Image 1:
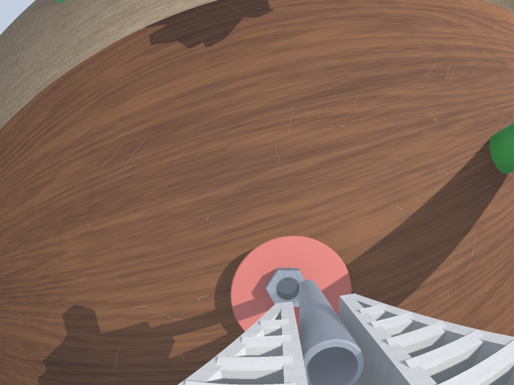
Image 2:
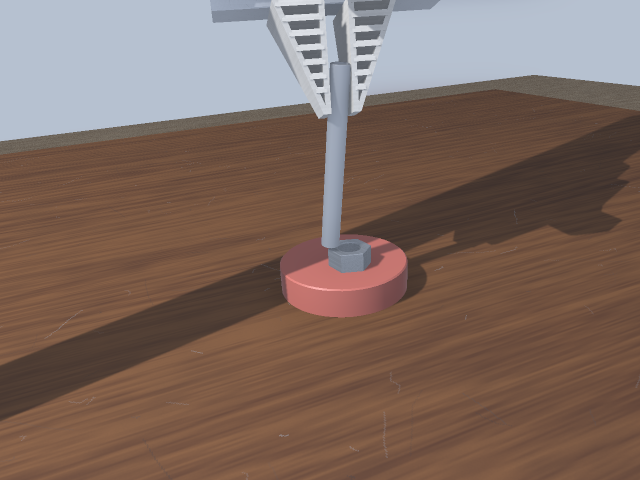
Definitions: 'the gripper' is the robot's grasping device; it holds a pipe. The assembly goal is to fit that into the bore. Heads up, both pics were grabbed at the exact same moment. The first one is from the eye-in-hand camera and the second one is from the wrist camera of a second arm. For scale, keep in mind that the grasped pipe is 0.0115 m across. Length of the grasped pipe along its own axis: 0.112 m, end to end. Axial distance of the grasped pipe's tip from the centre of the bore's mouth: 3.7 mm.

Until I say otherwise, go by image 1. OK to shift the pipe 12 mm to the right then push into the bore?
No. That move goes the wrong way. Tilt the pipe's back end 5.0° to the right and 4.7° toward the bottom of the picture, pivoting on its tip. Shift the pipe 12 mm to the left. Then guide it straight in.
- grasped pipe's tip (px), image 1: (308, 288)
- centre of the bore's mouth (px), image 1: (288, 289)
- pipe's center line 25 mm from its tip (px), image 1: (310, 294)
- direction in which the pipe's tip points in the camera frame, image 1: [0.18, 0.27, 0.95]
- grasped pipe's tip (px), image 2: (330, 243)
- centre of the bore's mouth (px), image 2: (349, 246)
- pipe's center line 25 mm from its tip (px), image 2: (332, 208)
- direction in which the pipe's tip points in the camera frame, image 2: [-0.04, 0.89, 0.46]
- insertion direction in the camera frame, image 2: [0.06, 0.92, 0.40]
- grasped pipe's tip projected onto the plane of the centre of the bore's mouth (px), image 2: (330, 249)
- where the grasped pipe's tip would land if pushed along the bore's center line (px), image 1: (307, 287)
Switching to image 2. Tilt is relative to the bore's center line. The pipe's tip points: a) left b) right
a
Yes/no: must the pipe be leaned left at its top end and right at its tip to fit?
yes
